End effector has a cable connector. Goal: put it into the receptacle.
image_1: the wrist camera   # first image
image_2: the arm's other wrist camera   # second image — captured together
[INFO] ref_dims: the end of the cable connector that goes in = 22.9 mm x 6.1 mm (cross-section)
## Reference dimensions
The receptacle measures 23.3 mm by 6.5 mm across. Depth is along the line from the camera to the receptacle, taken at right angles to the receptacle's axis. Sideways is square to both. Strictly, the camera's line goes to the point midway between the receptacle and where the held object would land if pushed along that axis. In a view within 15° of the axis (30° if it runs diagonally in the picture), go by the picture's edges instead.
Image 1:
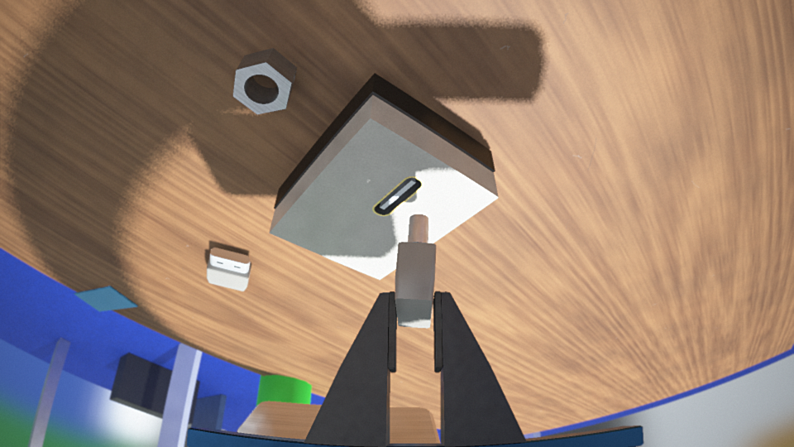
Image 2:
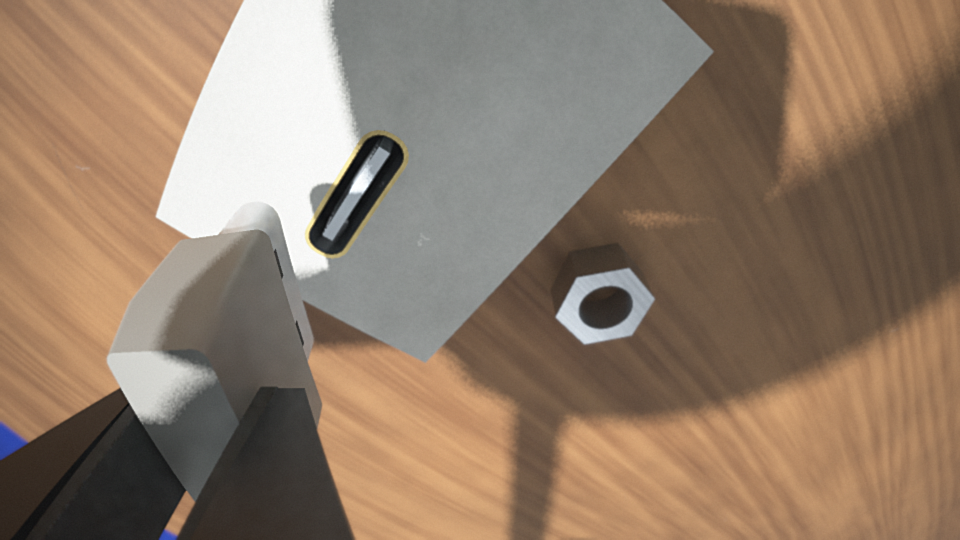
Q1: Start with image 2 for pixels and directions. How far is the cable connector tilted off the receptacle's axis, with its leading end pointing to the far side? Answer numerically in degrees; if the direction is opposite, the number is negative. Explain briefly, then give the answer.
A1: Leading end at (275, 282)
20 mm back along its center line: (228, 389)
If it were straight, that would be at (222, 401)
The difference has a component of 12.1 px to the near side
At about 5.6 px/mm, that's 12.1 / 5.6 = 2.2 mm
Its rear end leans asin(2.2 / 20) = 6° that way, so its leading end points to the far side
Answer: 6

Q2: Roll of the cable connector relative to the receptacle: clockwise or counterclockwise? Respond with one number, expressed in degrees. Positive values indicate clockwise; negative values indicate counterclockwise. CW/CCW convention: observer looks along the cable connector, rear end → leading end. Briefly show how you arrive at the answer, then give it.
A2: Across its leading end, its midline runs from (254, 284) to (297, 280)
Matched to the receptacle, that would run from (255, 271) to (295, 293)
So it's rolled about 40° counterclockwise
Answer: -40

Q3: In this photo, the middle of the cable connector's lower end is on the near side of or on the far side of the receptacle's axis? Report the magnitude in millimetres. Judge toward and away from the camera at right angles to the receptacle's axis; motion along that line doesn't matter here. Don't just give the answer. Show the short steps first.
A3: Image 2: leading end at (275, 282), receptacle at (353, 198)
Image 1: leading end at (419, 233), receptacle at (397, 197)
Let g be the gap along the axis, d the offset away from image 2's camera, and s the offset to the right in image 2
s ≈ -5.0 mm
In image 2 it looks 13.7 mm out along the axis: 0.5 g + 0.86 d + 0.05 s = 13.7
In image 1 it looks 11.6 mm out along the axis: 0.74 g - 0.57 d - 0.35 s = 11.6
Solving: g = 17.8 mm, d = 5.9 mm
Answer: 5.9 mm to the far side

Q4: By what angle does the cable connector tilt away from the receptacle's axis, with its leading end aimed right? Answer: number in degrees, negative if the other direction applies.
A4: -1

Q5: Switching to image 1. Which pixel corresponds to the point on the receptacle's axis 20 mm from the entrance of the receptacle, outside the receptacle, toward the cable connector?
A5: (396, 242)

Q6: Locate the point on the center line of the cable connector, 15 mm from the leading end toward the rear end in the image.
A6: (416, 274)

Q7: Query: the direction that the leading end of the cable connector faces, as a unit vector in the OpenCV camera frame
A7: [0.08, -0.83, 0.55]

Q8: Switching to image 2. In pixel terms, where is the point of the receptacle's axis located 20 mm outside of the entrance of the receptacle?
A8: (321, 276)

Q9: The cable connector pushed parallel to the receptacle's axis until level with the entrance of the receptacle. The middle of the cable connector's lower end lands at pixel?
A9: (309, 214)

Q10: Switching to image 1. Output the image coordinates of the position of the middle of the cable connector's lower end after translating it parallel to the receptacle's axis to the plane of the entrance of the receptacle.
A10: (418, 193)

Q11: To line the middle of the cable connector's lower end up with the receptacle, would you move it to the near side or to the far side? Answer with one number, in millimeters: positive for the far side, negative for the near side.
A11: 2.1

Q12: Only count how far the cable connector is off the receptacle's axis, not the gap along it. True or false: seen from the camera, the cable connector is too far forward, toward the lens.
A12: True
